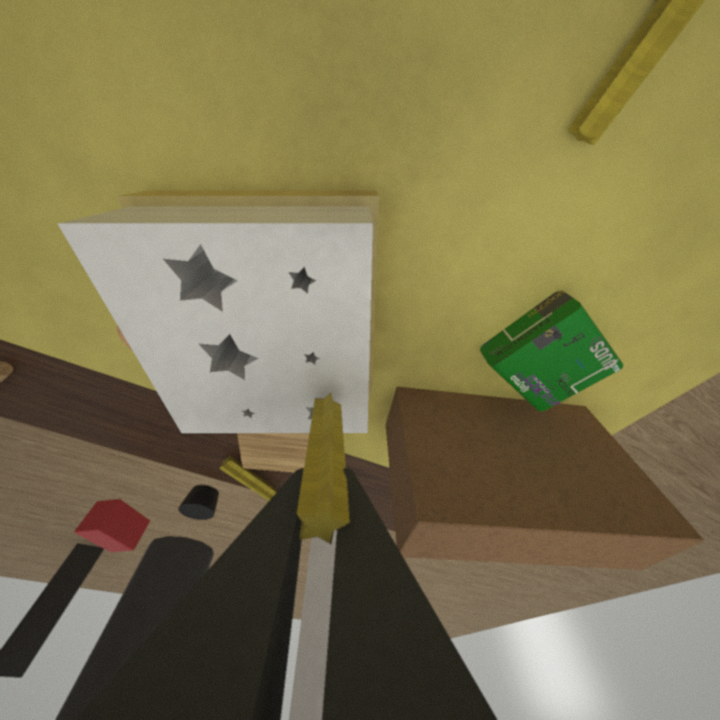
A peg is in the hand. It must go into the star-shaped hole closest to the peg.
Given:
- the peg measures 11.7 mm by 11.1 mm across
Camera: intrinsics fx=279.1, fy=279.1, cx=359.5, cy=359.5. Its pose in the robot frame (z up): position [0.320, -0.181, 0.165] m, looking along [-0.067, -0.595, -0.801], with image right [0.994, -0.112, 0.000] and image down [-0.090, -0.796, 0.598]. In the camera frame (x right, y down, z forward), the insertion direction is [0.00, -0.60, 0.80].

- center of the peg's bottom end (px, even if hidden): [326, 404]
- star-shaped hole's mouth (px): [318, 413]
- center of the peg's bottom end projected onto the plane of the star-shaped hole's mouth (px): [327, 399]
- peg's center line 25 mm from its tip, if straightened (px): [320, 455]

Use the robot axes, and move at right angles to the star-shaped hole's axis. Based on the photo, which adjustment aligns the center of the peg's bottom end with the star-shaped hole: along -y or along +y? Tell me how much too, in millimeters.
8.4 mm -y

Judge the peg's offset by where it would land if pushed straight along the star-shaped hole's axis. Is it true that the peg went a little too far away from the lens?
No

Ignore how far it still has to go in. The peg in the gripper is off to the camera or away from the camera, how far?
To the camera, 9.7 mm.

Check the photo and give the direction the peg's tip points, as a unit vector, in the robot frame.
[-0.13, -0.34, -0.93]

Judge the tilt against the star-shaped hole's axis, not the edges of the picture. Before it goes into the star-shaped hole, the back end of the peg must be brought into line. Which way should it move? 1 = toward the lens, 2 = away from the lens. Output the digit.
2

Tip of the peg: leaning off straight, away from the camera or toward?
Away

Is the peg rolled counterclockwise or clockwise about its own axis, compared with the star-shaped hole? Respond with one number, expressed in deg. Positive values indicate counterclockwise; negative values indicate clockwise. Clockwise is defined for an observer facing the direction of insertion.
0.0

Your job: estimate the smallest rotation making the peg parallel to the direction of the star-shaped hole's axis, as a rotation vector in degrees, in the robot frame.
[20, -8, 0]

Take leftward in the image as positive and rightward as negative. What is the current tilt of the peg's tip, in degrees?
1.7°
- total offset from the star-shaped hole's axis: 10.2 mm
